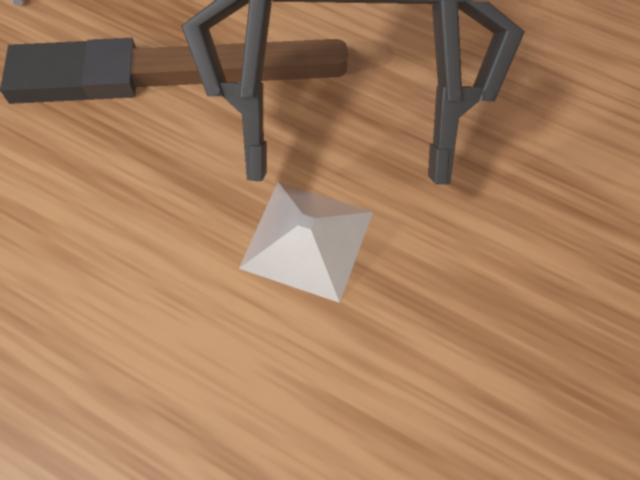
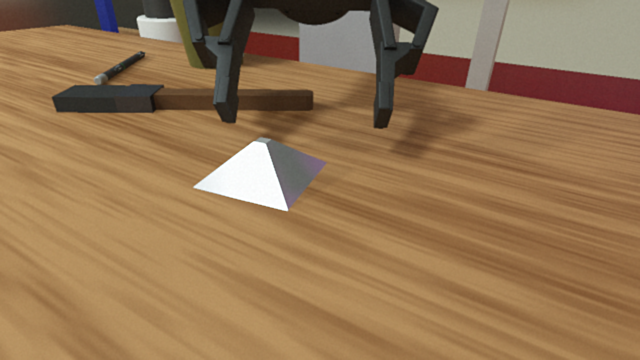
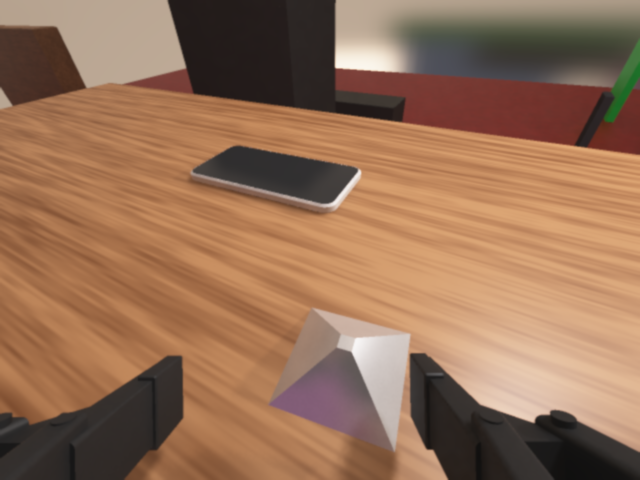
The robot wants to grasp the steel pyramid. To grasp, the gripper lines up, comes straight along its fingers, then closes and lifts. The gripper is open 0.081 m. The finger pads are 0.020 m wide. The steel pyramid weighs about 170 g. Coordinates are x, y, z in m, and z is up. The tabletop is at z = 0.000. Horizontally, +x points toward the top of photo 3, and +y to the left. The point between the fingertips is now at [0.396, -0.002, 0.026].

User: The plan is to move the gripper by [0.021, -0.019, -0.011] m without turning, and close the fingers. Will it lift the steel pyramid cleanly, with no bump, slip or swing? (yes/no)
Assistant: no

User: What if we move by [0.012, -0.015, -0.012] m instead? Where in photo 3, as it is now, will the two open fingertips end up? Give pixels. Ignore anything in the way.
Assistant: [239, 368] and [435, 366]

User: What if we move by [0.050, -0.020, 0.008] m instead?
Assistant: [257, 271] and [430, 268]

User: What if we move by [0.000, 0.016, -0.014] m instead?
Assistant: [154, 402] and [361, 401]

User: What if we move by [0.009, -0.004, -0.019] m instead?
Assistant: [215, 385] and [407, 383]

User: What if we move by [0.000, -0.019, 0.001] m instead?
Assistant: [234, 383] and [463, 382]

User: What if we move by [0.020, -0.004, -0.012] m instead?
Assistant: [217, 351] and [404, 349]

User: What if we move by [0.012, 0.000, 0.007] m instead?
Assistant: [188, 345] and [405, 343]

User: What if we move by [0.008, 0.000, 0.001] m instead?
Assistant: [190, 365] and [405, 363]
